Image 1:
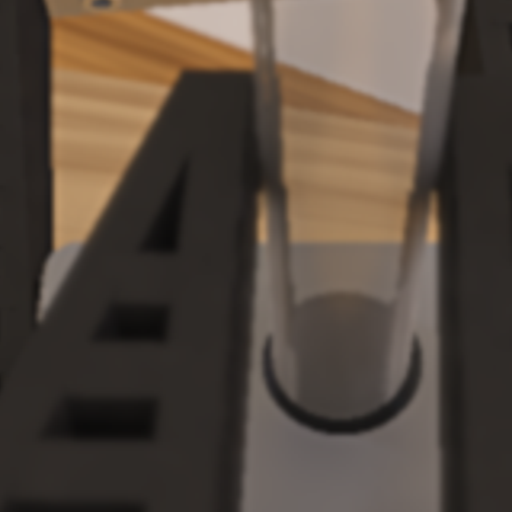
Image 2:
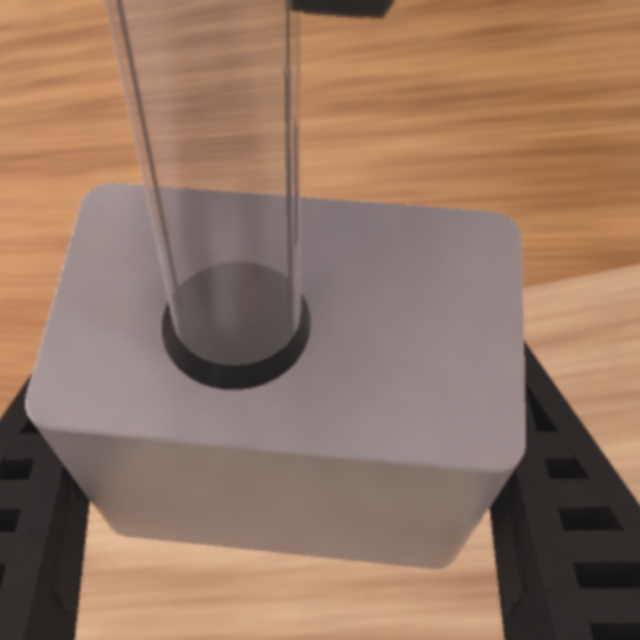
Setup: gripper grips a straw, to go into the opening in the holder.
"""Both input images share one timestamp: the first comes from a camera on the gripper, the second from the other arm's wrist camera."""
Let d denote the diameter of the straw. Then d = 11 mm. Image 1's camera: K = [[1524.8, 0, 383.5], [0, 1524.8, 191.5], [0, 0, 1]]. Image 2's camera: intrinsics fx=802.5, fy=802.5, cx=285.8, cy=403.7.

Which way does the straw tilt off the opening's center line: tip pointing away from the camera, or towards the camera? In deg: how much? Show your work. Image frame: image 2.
Tip at (236, 313)
20 mm back along its center line: (216, 119)
If it were straight, that would be at (213, 143)
The difference has a component of 25.0 px away from the camera
At about 11.66 px/mm, that's 25.0 / 11.66 = 2.1 mm
Its back end leans asin(2.1 / 20) = 6° that way, so its tip points towards the camera
Answer: 6° towards
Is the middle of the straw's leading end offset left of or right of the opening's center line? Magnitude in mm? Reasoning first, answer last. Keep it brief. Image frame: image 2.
Tip at (236, 313), opening at (236, 323)
Gap along the axis ≈ 1.5 mm
Pushed straight in, it lands at (237, 322)
Its miss has a component of 2.0 px right
Scale that way ≈ 11.41 px/mm
Offset = 2.0 / 11.41 = 0.2 mm
Answer: 0.2 mm right
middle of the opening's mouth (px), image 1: (342, 361)
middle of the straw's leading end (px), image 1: (340, 354)
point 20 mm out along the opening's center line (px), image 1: (345, 228)
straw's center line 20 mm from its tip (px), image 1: (345, 246)
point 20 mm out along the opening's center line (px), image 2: (212, 162)
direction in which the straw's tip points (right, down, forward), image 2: [0.01, 0.53, 0.85]
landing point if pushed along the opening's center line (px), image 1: (340, 363)
